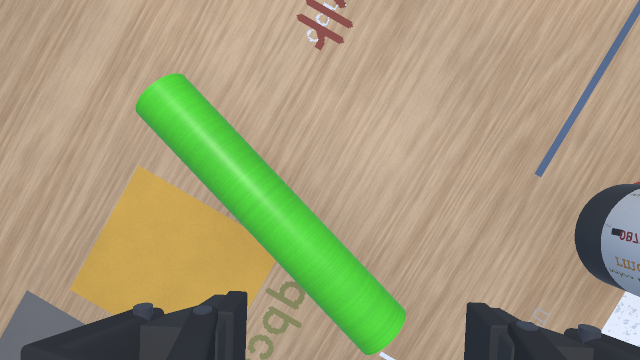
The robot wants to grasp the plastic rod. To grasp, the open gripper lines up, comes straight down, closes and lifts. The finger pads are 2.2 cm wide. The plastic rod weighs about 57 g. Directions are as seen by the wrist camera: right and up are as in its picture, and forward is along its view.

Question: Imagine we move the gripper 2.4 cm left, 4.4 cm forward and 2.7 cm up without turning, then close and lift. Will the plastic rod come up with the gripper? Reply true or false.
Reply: true

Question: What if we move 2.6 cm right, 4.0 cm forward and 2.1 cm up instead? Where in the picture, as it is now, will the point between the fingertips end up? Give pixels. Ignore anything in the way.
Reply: (408, 243)

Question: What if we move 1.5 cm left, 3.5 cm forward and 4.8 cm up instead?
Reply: (310, 178)

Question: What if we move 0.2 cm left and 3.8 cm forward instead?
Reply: (340, 294)

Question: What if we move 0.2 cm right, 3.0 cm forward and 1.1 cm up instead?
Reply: (353, 274)

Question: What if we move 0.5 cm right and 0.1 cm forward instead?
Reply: (369, 334)

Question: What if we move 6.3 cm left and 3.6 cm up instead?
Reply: (148, 218)

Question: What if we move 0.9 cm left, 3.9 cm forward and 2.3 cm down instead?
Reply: (323, 350)
